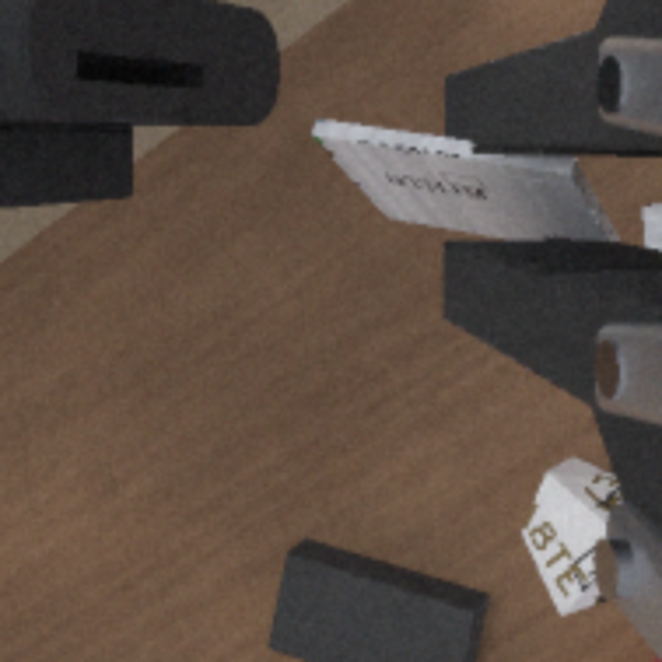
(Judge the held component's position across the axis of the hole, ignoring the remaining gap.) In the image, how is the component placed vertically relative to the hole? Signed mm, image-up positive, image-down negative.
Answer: -12 mm
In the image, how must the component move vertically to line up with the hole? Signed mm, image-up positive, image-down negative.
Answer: +12 mm
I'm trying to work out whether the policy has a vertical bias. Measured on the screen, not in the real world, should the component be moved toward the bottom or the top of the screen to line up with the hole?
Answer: Top
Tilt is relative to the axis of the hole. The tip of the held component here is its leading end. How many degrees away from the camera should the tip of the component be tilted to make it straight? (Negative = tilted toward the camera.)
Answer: -4°
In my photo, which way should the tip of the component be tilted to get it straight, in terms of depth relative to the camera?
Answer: Toward the camera
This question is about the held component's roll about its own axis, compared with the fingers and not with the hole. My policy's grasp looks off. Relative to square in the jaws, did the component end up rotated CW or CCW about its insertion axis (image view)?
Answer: CW
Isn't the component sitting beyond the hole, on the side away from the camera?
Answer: Yes
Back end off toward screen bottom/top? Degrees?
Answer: Toward screen bottom, 7°
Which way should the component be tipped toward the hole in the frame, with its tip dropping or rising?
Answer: dropping
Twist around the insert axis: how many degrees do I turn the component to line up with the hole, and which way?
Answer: 26°, counterclockwise
